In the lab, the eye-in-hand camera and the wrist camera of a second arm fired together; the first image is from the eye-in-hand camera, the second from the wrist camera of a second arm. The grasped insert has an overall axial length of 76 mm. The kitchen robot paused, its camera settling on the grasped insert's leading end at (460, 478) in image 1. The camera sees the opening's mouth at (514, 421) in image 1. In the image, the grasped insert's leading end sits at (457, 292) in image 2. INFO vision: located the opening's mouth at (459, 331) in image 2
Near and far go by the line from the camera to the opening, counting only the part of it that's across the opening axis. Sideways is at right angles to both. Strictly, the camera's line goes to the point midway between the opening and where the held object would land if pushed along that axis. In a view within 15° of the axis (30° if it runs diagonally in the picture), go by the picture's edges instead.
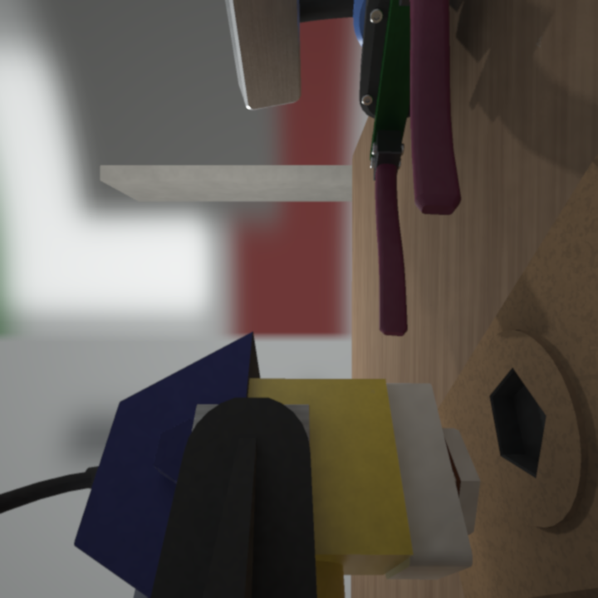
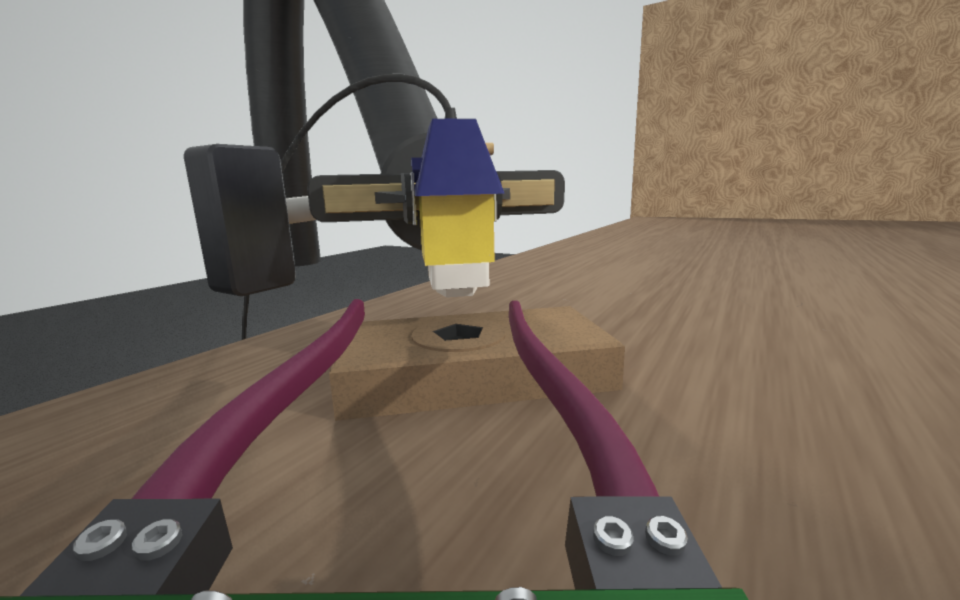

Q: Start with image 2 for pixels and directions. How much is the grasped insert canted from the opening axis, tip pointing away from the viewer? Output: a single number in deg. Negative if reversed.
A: 0
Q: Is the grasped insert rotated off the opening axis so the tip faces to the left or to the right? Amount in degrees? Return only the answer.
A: 0°
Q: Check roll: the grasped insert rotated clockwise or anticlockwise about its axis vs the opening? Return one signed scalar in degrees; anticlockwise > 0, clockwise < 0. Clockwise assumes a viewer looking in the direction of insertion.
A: 0
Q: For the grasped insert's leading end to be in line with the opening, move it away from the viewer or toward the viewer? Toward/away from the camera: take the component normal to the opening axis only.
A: toward
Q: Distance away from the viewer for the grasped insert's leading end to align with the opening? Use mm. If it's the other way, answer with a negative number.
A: -12.4
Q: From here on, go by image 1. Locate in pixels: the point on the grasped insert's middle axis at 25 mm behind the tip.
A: (346, 478)
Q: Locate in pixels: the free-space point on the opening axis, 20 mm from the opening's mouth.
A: (430, 421)
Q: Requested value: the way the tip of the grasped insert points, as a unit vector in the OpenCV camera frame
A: [1.00, 0.00, 0.00]
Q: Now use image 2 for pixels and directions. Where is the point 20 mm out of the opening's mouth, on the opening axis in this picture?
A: (457, 289)
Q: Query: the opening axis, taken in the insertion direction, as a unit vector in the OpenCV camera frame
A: [0.03, 0.97, 0.26]
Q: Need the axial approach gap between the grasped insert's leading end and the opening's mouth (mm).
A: 15.7
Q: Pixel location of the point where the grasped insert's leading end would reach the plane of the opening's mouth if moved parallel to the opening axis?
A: (458, 323)
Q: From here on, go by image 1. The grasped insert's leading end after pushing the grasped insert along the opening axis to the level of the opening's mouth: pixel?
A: (532, 478)
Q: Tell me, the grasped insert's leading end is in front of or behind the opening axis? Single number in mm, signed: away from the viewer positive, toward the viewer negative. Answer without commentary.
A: -2.8
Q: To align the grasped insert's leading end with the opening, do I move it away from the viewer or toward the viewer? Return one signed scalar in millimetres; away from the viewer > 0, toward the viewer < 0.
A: 2.8
